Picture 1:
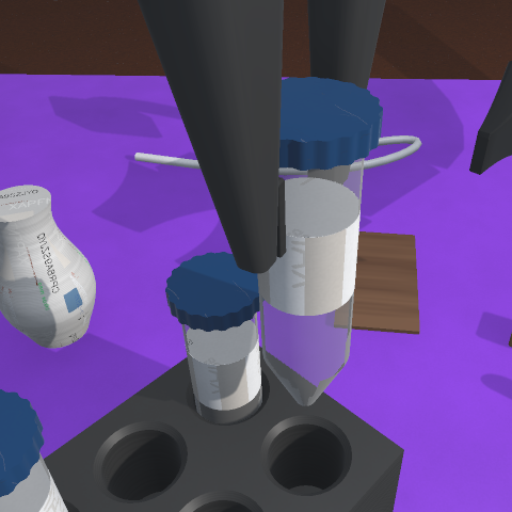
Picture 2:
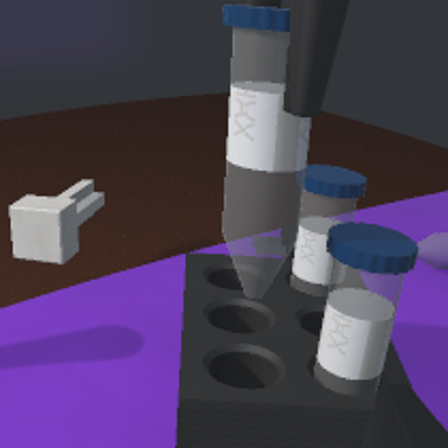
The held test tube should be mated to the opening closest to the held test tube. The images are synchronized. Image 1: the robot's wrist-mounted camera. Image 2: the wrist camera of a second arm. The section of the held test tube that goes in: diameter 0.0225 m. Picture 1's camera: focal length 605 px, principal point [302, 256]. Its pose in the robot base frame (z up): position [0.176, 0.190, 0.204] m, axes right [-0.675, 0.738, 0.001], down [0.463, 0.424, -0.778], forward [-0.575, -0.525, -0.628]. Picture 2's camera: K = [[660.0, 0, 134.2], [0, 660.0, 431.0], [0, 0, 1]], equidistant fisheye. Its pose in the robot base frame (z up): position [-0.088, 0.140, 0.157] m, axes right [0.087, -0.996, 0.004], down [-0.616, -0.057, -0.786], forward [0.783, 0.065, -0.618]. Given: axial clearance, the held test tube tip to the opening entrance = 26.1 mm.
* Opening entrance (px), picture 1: [306, 453]
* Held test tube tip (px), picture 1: [305, 397]
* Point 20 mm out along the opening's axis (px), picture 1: [306, 412]
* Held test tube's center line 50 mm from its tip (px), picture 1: [306, 258]
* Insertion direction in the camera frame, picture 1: [0.00, 0.78, 0.63]
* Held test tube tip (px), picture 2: [253, 294]
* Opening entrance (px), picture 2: [244, 365]
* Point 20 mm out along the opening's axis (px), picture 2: [250, 311]
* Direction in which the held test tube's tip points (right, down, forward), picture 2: [0.00, 0.79, 0.62]
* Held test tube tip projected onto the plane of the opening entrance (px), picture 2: [245, 365]
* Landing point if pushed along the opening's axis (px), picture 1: [305, 451]
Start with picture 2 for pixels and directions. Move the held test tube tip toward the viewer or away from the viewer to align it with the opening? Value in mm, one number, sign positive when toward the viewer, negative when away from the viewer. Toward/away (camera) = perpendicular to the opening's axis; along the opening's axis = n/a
-0.1
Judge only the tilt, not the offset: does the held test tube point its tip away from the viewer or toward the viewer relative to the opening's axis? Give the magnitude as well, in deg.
0°
